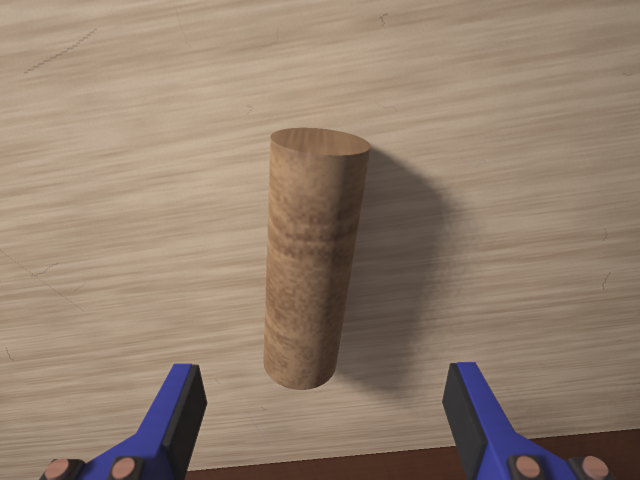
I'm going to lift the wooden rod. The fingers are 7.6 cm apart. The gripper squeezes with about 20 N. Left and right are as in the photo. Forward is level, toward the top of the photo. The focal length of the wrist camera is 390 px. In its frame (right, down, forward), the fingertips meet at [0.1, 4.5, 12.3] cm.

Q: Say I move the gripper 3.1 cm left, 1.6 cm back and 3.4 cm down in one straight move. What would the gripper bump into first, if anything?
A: Nothing

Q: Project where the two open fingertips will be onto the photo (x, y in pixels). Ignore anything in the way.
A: [157, 345] and [341, 344]
